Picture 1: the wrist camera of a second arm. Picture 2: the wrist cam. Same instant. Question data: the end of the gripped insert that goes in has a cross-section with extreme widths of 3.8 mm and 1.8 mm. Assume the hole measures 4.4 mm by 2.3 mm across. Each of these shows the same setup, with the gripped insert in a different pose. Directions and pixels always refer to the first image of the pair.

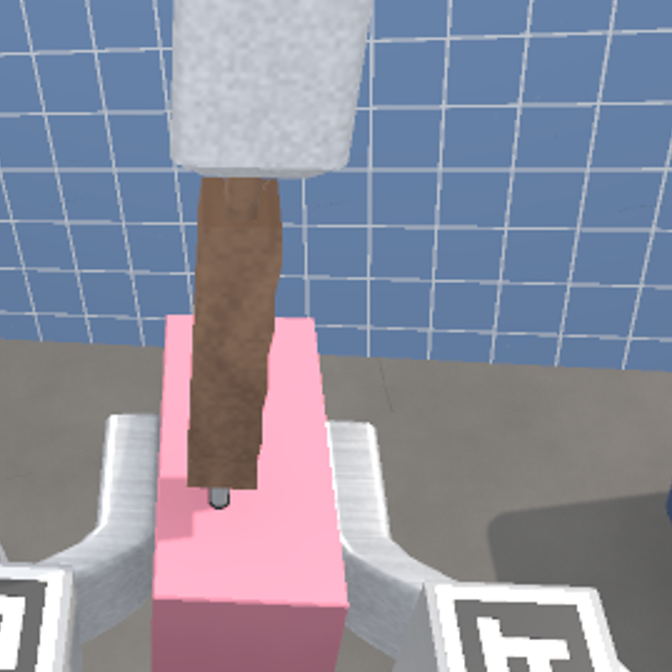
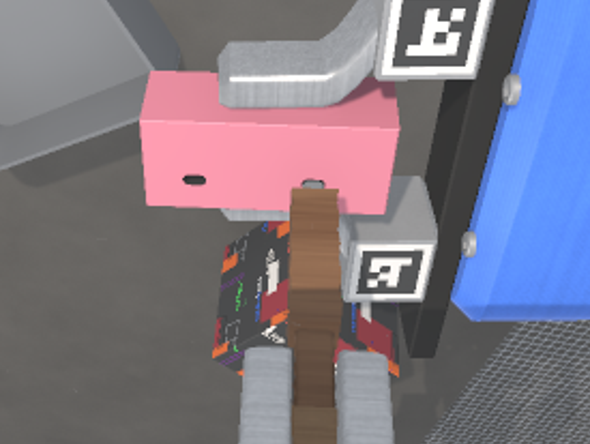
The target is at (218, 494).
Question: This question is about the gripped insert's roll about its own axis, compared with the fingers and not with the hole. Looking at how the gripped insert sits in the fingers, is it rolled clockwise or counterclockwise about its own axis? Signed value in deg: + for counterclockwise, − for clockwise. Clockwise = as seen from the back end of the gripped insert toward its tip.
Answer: 0
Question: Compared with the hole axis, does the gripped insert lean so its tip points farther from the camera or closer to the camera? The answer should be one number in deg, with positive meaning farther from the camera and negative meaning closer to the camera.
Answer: 0
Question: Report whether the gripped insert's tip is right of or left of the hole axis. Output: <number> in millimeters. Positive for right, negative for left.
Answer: 0
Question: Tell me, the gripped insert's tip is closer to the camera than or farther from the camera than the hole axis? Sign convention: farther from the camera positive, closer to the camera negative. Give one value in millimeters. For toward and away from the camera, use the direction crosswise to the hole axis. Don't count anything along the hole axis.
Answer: 0
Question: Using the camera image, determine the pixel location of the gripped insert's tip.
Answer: (218, 493)
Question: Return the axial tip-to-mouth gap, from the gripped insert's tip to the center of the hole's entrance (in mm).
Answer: 0

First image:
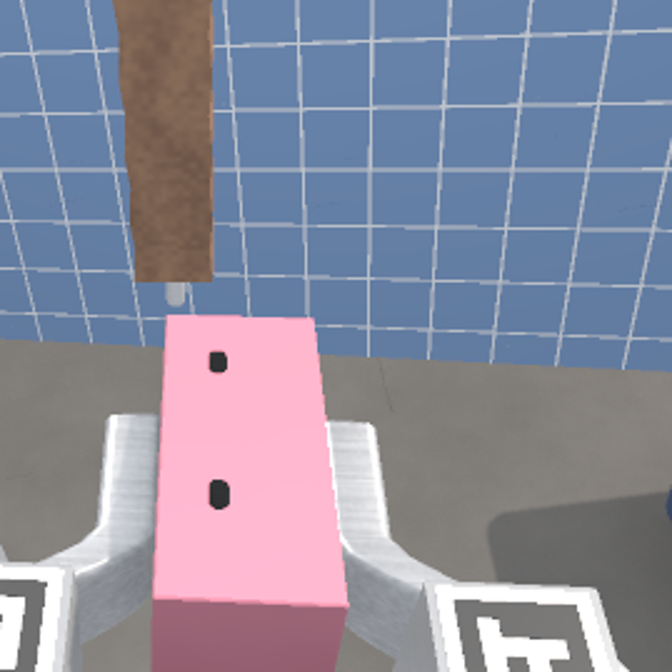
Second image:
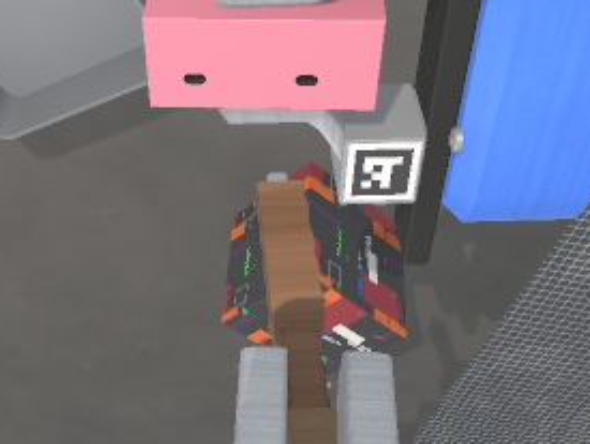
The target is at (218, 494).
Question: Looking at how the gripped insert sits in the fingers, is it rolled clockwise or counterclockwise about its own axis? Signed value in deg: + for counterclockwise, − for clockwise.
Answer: 1
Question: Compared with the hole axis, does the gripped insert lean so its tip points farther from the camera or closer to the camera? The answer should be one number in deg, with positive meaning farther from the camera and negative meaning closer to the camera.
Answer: 7
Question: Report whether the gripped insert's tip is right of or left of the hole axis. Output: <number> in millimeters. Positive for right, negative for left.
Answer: -5
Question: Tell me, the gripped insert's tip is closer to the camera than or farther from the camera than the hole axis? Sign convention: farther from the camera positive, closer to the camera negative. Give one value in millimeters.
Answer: 5
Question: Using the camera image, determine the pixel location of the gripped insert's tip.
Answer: (176, 293)
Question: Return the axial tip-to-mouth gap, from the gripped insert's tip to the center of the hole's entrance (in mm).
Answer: 23

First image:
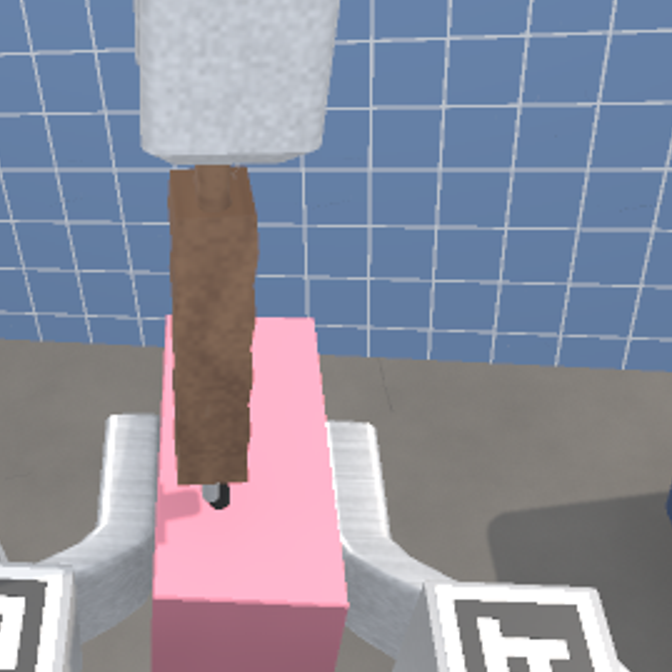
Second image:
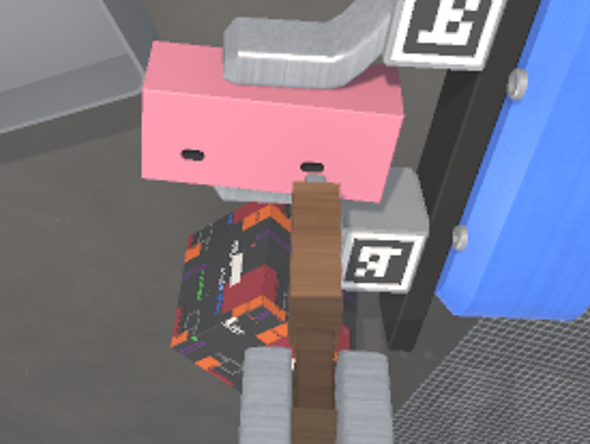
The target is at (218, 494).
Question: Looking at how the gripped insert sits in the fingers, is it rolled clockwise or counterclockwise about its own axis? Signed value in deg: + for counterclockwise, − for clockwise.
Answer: 0
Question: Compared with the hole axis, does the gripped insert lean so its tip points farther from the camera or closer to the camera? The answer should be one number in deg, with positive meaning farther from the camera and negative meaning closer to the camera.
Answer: 0
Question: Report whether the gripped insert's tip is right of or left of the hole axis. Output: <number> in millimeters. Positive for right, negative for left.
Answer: -1
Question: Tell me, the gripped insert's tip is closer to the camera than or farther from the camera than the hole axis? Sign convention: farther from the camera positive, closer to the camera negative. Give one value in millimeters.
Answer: -1
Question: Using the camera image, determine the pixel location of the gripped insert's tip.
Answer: (209, 489)
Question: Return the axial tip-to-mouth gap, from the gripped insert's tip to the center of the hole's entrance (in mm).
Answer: 2

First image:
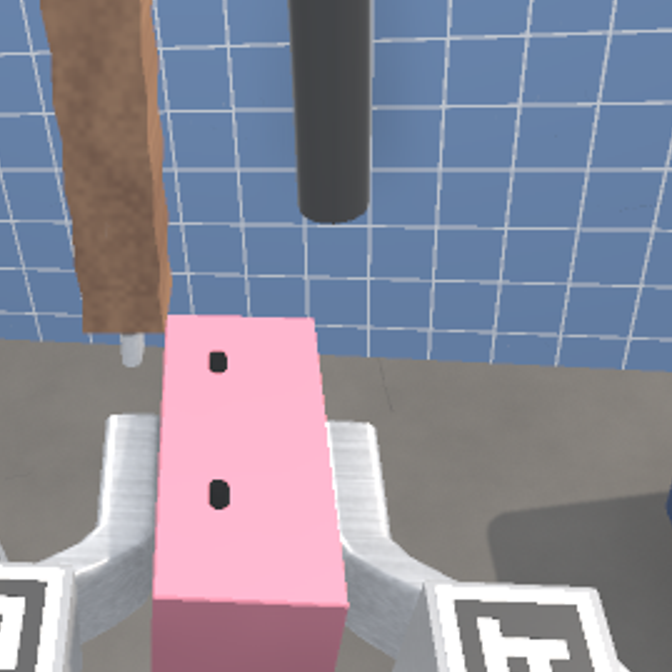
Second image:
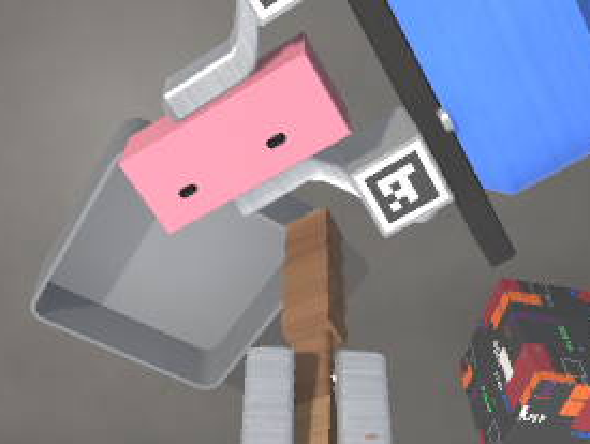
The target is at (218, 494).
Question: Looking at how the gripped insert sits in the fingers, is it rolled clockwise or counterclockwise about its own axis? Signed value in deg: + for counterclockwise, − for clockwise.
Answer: 30
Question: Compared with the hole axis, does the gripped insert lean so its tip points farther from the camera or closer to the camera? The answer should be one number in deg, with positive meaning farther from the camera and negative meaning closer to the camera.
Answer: -4
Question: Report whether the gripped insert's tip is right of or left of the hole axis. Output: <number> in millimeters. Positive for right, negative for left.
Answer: -9
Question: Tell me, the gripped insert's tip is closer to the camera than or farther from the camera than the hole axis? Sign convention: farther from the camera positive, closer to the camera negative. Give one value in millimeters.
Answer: -3
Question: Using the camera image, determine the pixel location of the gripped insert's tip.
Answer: (133, 355)
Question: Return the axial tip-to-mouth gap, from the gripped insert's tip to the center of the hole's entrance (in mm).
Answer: 22

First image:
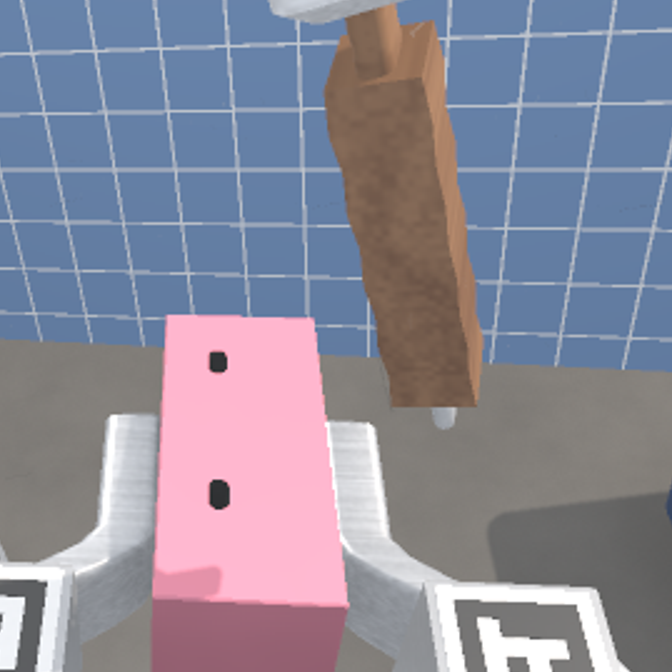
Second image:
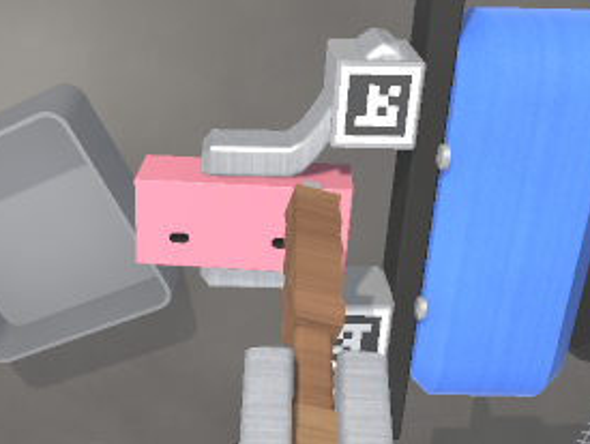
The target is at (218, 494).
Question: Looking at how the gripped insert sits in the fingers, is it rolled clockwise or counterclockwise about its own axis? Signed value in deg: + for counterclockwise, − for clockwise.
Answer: -14
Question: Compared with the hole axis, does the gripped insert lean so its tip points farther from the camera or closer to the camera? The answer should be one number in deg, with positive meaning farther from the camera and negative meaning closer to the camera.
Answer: 5
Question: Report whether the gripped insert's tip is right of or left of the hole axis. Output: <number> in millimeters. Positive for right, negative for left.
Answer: 20
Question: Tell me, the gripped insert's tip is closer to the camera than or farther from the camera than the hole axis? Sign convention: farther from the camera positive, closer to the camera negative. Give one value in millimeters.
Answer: -1
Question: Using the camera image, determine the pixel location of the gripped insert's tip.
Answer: (445, 414)
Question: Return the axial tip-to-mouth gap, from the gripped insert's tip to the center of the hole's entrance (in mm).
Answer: 18

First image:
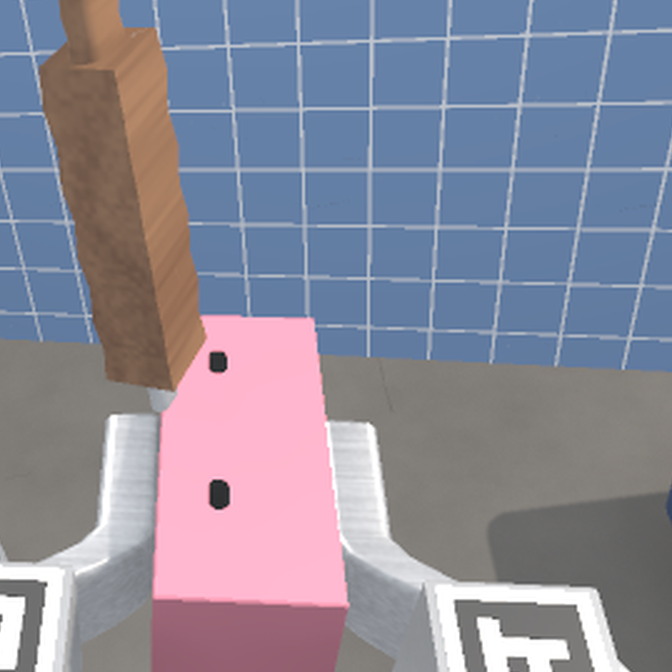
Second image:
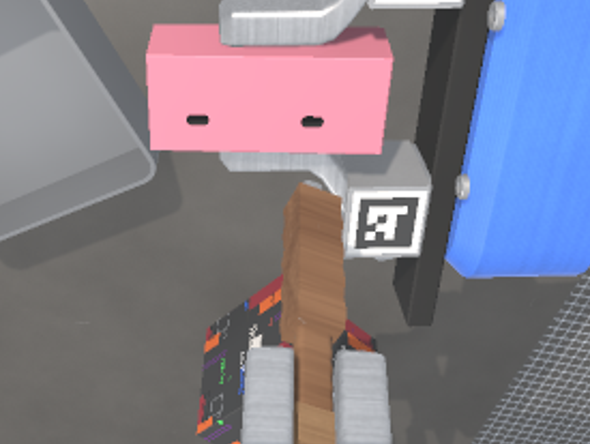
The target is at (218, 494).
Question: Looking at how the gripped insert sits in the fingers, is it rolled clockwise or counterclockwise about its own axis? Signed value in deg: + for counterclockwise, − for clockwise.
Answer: -22
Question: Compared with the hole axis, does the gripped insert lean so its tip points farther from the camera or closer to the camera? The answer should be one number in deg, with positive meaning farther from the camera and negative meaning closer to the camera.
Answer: -2
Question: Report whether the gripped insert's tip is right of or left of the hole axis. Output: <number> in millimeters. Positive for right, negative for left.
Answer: -6
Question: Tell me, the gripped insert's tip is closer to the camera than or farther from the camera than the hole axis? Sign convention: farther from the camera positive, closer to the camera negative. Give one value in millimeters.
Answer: 0
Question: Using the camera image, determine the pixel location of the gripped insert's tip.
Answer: (165, 400)
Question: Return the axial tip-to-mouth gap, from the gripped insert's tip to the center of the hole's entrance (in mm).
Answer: 13
